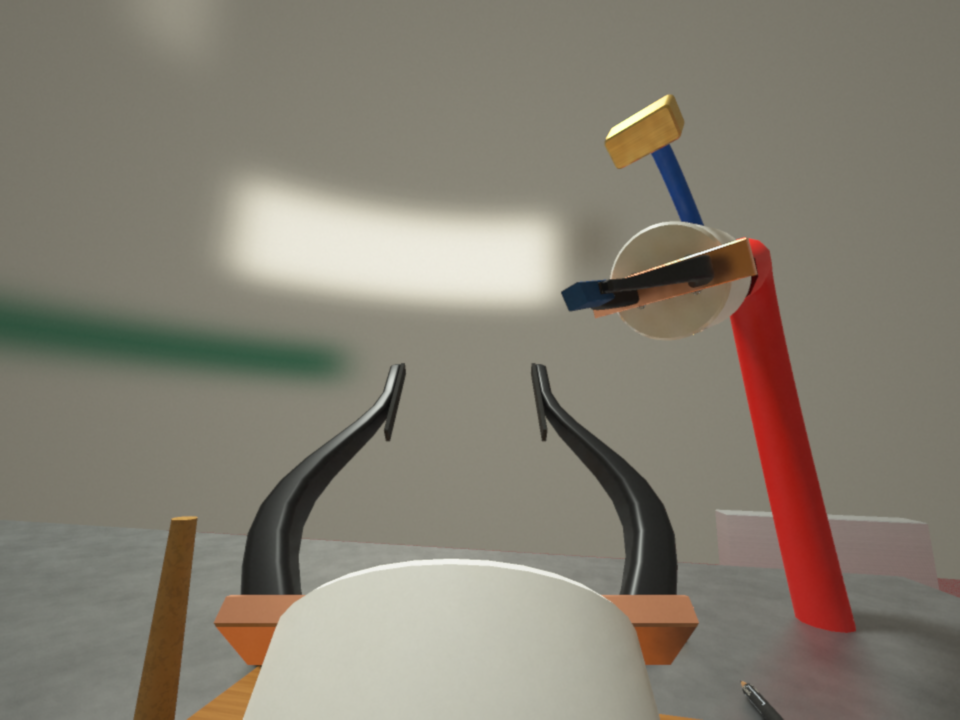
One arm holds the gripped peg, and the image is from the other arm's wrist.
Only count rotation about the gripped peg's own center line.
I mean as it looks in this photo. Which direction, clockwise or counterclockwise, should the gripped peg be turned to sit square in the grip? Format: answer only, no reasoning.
clockwise
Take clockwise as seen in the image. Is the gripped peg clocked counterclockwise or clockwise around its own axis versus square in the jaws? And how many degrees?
11° counterclockwise
